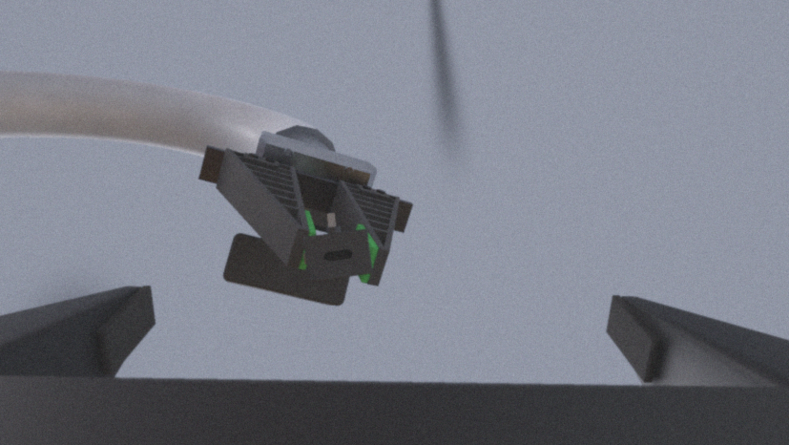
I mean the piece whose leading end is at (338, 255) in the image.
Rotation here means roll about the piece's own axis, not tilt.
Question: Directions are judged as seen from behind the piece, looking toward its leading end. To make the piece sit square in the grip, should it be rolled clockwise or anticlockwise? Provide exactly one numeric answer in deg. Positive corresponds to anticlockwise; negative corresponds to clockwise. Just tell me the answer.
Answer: 21
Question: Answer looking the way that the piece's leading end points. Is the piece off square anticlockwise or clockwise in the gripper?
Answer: clockwise
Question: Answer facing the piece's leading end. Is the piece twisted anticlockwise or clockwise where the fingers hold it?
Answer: anticlockwise
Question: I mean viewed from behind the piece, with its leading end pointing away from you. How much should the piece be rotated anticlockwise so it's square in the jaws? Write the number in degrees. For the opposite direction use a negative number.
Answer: 21
